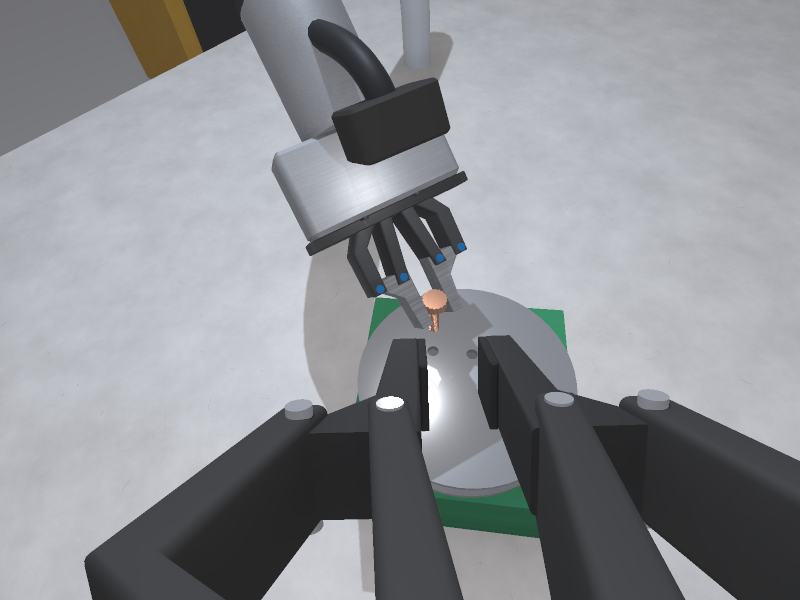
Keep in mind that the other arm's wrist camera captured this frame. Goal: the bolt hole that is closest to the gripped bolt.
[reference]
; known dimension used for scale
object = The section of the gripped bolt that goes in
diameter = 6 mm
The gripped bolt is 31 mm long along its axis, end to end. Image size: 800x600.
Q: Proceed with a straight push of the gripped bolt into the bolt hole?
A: Yes. It's lined up and straight, so push it straight in.
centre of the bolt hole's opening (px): [433, 351]
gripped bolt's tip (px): [434, 328]
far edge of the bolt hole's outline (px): [433, 346]
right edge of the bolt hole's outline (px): [438, 351]
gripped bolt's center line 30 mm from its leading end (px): [434, 299]
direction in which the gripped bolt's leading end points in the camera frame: [0.05, 0.59, 0.81]
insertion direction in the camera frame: [0.05, 0.58, 0.81]
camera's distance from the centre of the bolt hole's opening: 31.6 cm
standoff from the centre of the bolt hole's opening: 28.6 mm
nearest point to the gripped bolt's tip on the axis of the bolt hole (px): [433, 328]
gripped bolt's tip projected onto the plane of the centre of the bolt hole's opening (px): [433, 350]
